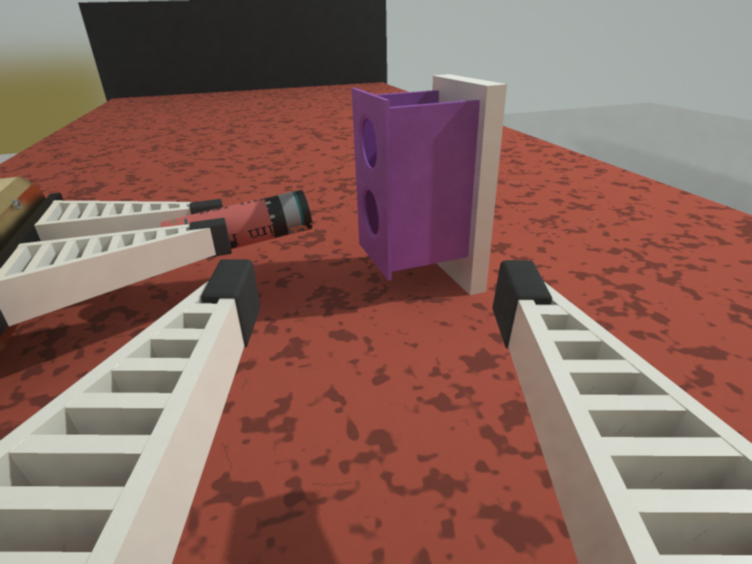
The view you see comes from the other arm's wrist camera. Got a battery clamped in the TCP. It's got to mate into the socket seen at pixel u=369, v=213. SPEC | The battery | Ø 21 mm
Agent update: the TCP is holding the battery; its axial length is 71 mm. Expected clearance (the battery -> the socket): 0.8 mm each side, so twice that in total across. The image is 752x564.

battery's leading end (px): [307, 209]
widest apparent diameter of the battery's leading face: 41 px
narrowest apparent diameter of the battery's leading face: 6 px
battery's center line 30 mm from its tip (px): [249, 223]
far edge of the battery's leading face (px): [304, 209]
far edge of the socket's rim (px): [363, 213]
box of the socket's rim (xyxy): [362, 190, 377, 235]
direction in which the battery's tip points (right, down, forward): [0.93, -0.27, 0.24]
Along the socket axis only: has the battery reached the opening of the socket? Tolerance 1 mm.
no
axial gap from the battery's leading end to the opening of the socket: 27.8 mm
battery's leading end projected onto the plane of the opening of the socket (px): [358, 202]
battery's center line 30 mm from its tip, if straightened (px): [248, 217]
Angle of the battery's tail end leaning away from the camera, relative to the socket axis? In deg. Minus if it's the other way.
1.5
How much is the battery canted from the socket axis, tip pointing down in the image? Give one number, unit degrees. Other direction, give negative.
-5.3
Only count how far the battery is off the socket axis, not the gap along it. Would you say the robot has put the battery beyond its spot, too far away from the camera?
Yes
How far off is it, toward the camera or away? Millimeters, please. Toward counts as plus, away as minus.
-18.8 mm
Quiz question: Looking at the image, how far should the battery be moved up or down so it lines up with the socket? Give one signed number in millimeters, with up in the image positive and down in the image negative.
-6.5 mm
